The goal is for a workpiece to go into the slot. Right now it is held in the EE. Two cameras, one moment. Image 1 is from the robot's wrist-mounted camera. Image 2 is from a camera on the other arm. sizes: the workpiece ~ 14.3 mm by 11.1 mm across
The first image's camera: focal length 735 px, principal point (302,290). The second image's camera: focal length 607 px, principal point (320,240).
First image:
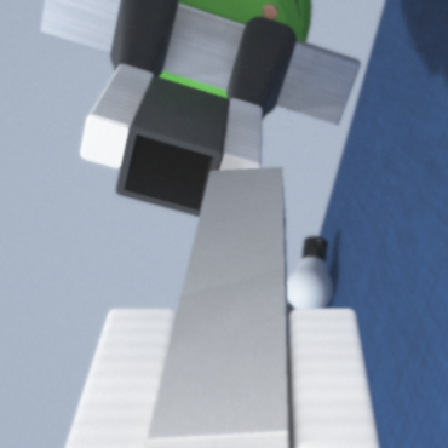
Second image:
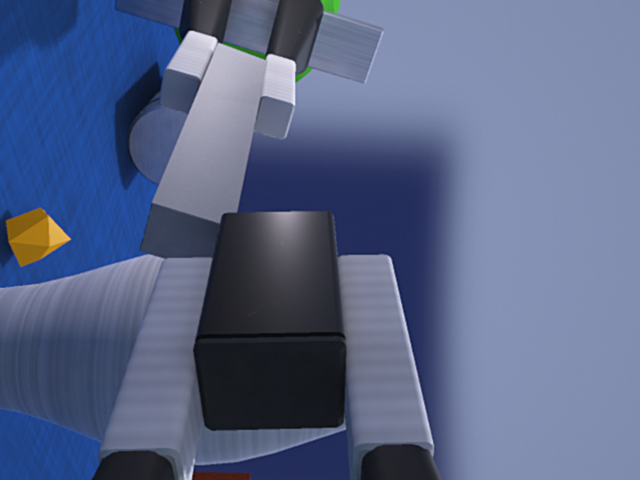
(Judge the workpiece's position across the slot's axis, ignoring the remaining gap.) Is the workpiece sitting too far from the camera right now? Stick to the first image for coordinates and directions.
Yes
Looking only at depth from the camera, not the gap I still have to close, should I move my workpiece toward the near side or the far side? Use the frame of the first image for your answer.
Toward the near side.
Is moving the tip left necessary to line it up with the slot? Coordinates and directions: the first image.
Yes
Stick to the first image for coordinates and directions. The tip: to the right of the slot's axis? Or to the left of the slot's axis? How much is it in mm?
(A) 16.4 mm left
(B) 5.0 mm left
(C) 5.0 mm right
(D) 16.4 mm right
D
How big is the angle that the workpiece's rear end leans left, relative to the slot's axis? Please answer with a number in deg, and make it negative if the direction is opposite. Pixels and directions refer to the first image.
1
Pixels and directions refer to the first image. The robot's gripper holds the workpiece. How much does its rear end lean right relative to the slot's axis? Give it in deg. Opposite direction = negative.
-1
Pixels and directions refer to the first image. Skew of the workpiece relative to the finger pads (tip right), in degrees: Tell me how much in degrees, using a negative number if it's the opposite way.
1
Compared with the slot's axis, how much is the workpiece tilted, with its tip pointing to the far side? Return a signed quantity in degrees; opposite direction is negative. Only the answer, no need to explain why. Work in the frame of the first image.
4
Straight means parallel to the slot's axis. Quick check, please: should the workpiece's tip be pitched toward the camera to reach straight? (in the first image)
Yes
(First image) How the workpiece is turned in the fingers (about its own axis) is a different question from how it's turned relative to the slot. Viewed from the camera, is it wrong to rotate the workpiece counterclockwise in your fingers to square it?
Yes
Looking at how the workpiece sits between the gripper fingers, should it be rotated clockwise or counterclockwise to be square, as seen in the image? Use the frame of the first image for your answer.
Clockwise
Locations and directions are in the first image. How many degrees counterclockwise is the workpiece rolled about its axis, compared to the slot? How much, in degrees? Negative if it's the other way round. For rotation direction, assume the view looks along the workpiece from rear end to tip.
21
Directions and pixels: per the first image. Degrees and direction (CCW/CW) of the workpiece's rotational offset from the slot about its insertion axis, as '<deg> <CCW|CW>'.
21 CCW
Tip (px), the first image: (248,194)
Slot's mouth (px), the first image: (168,173)
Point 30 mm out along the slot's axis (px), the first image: (148,246)
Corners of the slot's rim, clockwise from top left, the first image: (136,134), (214,156), (199,210), (123,189)
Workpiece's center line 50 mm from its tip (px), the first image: (236,321)
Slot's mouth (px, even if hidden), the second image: (279,249)
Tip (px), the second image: (185,240)
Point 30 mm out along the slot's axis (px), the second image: (282,173)
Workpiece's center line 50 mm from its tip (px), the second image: (222,117)
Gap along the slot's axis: 1.7 mm
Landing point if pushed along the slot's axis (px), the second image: (184,245)
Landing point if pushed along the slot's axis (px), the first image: (248,190)
